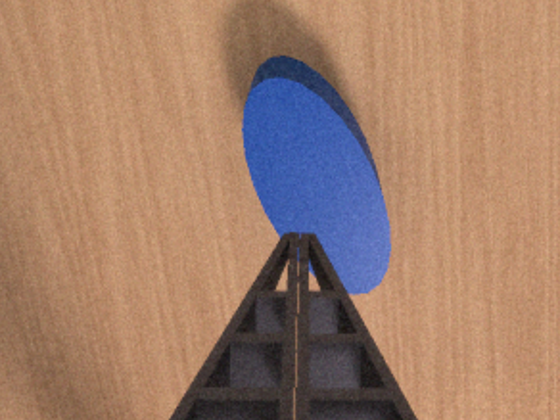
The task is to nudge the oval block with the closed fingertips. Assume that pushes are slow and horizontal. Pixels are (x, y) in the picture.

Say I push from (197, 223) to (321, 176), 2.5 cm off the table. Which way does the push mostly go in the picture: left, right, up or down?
right

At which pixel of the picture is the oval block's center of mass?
(318, 173)

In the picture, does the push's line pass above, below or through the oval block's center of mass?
Through it

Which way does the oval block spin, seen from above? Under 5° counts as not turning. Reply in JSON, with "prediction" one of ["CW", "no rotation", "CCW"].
{"prediction": "no rotation"}
